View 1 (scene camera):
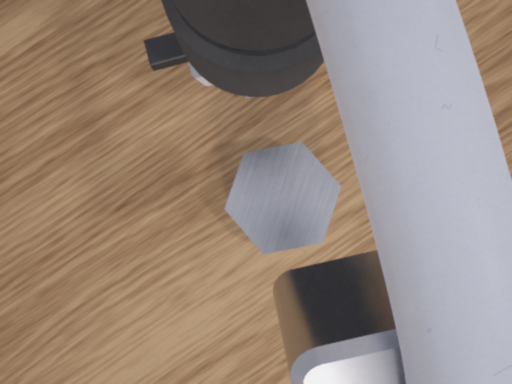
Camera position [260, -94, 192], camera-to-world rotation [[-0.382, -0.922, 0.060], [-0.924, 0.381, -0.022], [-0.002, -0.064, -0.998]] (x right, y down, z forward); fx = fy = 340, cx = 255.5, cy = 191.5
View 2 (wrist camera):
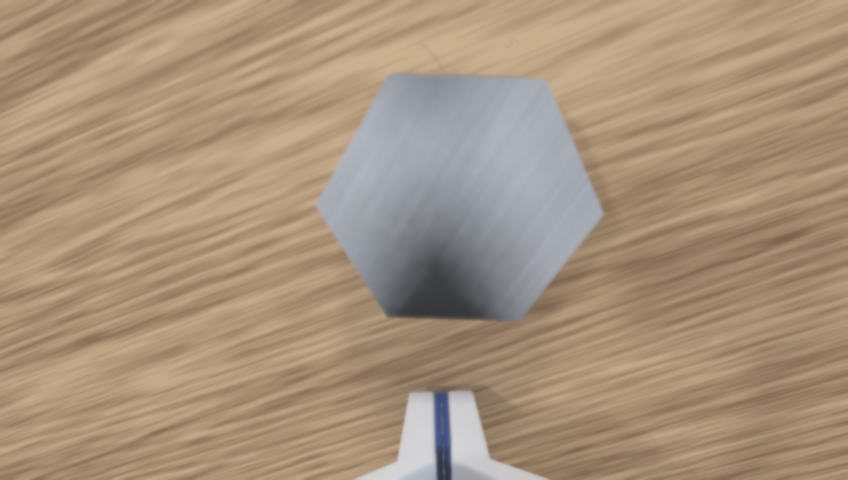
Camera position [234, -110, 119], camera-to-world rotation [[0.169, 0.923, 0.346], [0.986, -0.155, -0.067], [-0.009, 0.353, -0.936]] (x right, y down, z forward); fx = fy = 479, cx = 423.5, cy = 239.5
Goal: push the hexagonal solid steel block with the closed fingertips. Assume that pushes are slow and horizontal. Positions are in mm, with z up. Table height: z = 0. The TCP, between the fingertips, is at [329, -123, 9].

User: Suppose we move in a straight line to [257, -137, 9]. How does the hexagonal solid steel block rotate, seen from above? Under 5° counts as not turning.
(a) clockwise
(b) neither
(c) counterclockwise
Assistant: a
